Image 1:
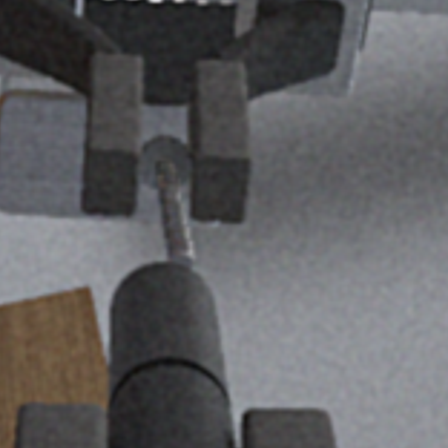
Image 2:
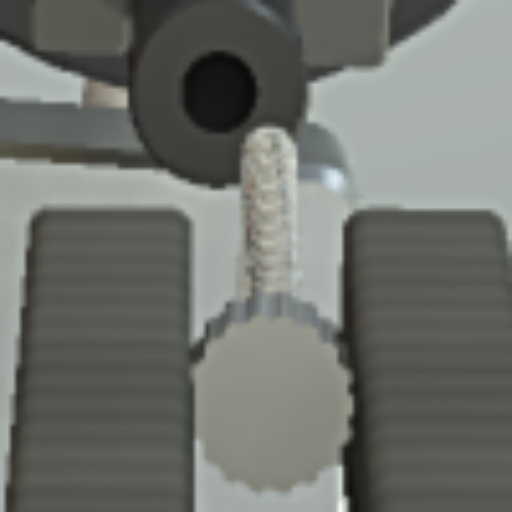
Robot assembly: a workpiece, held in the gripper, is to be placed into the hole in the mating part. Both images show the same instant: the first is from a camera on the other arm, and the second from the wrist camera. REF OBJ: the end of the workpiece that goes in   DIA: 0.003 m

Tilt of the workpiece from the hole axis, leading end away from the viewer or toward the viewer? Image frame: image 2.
Toward
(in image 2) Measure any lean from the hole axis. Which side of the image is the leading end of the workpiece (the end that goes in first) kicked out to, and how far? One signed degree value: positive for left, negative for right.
-3°
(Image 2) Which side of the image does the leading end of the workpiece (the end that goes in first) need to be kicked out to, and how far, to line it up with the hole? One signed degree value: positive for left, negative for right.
3°
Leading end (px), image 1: (181, 264)
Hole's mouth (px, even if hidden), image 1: (162, 311)
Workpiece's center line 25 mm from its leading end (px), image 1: (165, 166)
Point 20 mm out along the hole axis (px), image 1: (157, 226)
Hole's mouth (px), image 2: (219, 92)
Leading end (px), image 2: (268, 152)
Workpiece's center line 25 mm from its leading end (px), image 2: (270, 380)
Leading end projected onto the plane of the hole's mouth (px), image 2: (260, 91)
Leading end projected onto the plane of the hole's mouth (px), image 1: (186, 313)
